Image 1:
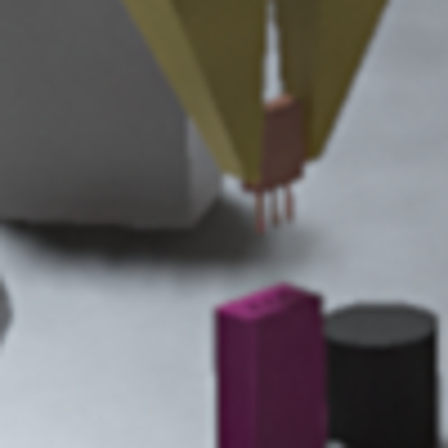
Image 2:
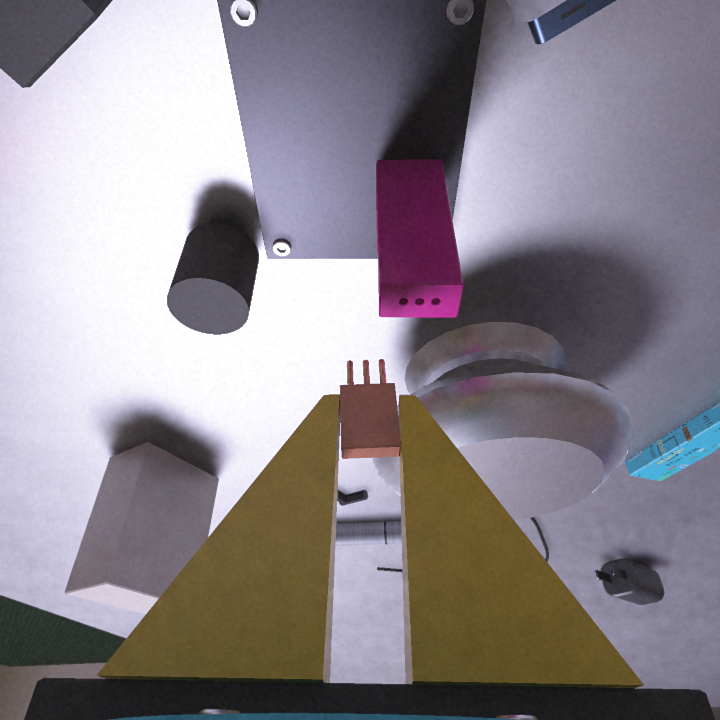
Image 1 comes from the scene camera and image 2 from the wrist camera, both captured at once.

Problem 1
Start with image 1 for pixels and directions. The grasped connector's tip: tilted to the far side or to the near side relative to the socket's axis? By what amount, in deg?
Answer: 2° to the far side
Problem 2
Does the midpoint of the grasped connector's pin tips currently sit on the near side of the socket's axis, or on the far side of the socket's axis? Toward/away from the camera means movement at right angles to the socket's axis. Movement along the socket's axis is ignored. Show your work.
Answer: Image 1: tip at (275, 225), socket at (268, 300)
Image 2: tip at (365, 361), socket at (419, 301)
Let g be the gap along the axis, d the offset away from image 1's camera, and s the offset to the right in image 1
s ≈ 1.6 mm
In image 1 it looks 13.2 mm out along the axis: 0.94 g + 0.34 d = 13.2
In image 2 it looks -13.0 mm across the axis (right is positive): -0.79 d - 0.61 s = -13.0
Solving: g = 8.5 mm, d = 15.2 mm
=> Far side
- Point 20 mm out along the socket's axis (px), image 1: (265, 191)
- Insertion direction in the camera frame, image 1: [-0.01, 0.97, 0.26]
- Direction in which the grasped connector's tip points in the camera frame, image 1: [0.01, 0.96, 0.29]
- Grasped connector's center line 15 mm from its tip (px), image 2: (369, 419)
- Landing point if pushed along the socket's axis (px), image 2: (365, 332)
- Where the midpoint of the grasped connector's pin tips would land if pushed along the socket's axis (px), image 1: (276, 270)
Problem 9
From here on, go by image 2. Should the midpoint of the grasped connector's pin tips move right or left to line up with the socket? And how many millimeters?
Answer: 12.4 mm right
